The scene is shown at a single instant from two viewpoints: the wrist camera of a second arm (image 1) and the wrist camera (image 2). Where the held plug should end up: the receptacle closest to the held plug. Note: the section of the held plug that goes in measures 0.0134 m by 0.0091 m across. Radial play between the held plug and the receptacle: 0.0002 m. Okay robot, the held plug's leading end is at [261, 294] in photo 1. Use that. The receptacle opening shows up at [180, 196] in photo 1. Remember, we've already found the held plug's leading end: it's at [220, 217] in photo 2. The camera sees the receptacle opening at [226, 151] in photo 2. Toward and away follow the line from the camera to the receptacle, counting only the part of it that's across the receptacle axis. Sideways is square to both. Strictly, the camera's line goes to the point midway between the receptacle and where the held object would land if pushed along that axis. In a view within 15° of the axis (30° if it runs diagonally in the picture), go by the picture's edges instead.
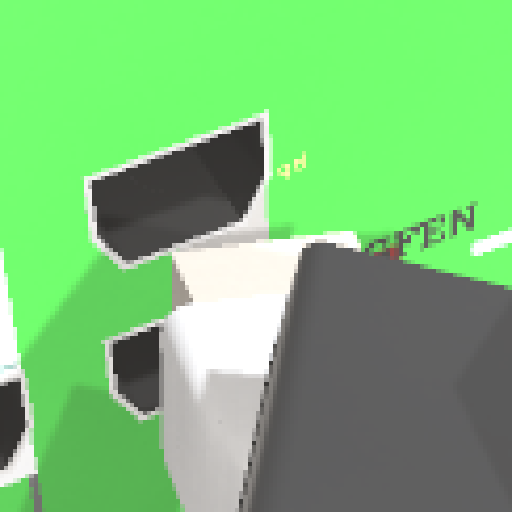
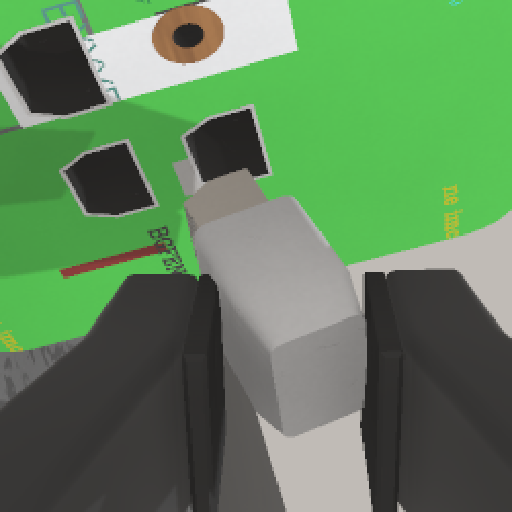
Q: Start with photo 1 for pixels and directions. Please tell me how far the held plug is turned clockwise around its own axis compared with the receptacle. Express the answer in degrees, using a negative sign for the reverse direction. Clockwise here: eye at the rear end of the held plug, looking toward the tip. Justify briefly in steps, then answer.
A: Across its tip, its midline runs from [171, 305] to [349, 283]
Matched to the receptacle, that would run from [172, 316] to [349, 272]
So it's rolled about 8° clockwise
Answer: 8
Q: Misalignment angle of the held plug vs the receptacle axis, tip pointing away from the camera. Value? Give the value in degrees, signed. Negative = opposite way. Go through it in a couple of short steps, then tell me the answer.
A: If it were straight, the held plug would be seen about 50° from end-on
It's seen about 33° from end-on
Its rear end leans 50 - 33 = 17° towards the camera, so its tip points away from the camera
Answer: 17
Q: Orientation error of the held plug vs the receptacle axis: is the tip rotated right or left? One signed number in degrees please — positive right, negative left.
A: 4
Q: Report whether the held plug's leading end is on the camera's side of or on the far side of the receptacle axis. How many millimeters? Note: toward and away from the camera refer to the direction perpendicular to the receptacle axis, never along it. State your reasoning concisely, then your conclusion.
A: Photo 1: tip at [261, 294], receptacle at [180, 196]
Photo 2: tip at [220, 217], receptacle at [226, 151]
Let g be the gap along the axis, d the offset away from photo 1's camera, and s the offset to the right in photo 1
s ≈ 0.9 mm
In photo 1 it looks 9.1 mm out along the axis: 0.74 g + 0.67 d = 9.1
In photo 2 it looks -2.8 mm across the axis (right is positive): -0.91 d + 0.41 s = -2.8
Solving: g = 9.1 mm, d = 3.5 mm
Answer: far side, 3.5 mm
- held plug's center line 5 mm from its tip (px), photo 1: [277, 328]
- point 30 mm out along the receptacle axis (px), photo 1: [363, 469]
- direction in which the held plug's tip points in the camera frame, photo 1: [-0.23, -0.57, 0.79]
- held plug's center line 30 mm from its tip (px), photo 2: [314, 367]
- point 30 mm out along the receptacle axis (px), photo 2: [267, 334]
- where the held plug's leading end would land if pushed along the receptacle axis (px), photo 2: [209, 166]
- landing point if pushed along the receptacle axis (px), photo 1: [208, 216]
